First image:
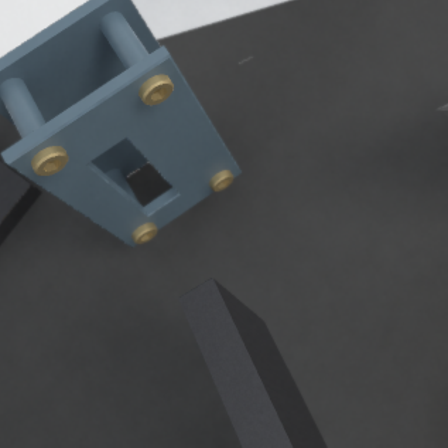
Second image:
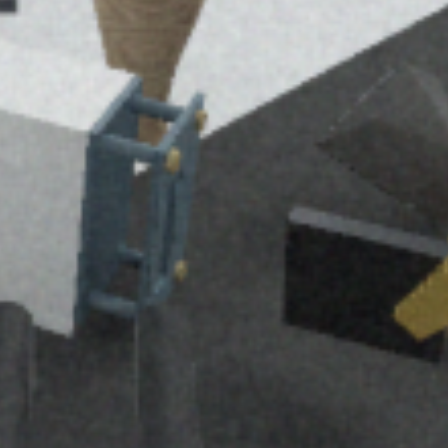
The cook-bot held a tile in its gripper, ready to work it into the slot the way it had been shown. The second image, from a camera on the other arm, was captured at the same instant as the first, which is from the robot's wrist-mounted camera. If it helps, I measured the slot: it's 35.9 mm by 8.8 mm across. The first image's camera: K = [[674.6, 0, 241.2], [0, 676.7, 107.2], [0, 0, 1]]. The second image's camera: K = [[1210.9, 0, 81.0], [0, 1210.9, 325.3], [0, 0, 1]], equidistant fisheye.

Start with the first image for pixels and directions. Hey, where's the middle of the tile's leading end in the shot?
[225, 310]

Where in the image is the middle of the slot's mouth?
[138, 181]

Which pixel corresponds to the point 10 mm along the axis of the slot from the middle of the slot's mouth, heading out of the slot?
[160, 218]

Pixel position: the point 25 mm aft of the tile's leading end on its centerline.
[285, 437]

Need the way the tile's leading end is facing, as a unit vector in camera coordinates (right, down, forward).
[-0.43, -0.71, 0.56]

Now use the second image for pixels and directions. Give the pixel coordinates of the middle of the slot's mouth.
[168, 232]

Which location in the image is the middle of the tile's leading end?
[288, 265]

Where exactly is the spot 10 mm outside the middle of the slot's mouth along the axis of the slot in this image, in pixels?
[203, 243]

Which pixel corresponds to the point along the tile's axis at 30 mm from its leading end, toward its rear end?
[396, 293]

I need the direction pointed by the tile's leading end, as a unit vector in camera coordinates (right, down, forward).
[-0.89, -0.25, 0.39]

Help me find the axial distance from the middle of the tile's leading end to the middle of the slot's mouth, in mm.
33 mm

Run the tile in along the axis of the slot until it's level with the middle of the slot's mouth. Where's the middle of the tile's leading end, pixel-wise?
[170, 231]

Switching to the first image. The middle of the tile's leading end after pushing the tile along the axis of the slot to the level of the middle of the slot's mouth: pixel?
[146, 177]

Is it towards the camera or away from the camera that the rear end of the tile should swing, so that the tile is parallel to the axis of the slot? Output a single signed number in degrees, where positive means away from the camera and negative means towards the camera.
6

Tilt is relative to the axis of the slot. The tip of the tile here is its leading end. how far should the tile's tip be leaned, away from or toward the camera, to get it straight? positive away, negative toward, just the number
-6°

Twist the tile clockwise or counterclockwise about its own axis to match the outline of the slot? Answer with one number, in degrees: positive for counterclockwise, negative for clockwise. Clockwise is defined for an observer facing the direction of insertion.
-2

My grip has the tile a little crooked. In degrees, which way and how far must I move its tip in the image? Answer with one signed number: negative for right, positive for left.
6°

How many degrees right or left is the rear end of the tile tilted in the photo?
6° left.
